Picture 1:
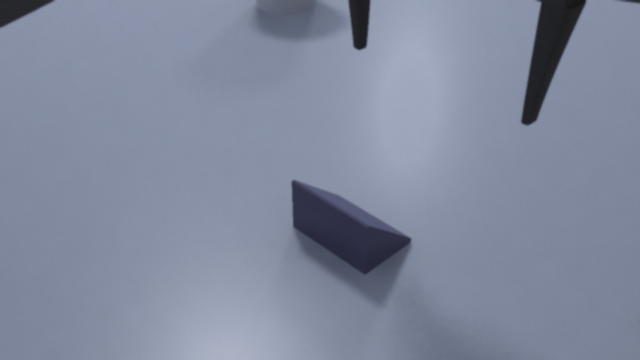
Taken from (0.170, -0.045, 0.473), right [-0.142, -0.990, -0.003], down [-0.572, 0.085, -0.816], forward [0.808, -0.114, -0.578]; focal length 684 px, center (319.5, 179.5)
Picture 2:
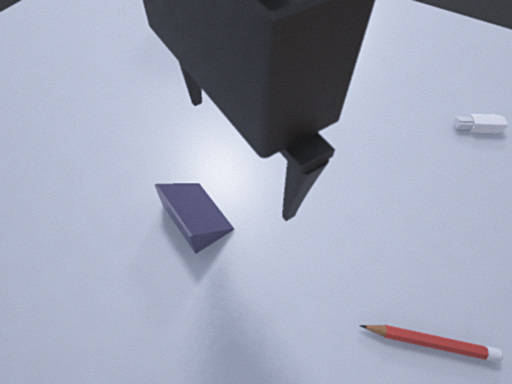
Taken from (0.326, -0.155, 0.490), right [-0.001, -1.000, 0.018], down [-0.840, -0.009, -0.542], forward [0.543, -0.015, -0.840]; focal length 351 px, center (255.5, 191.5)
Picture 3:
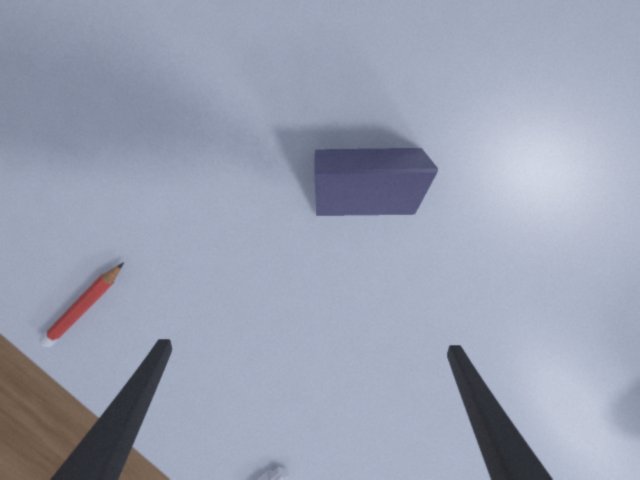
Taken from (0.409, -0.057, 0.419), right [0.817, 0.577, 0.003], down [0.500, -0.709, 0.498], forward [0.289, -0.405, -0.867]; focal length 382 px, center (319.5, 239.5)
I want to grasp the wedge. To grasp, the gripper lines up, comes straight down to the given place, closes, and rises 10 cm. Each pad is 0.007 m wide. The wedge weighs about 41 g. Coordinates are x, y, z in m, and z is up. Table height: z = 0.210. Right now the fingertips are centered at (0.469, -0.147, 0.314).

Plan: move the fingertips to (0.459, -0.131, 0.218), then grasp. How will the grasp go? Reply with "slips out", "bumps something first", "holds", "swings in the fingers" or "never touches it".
bumps something first
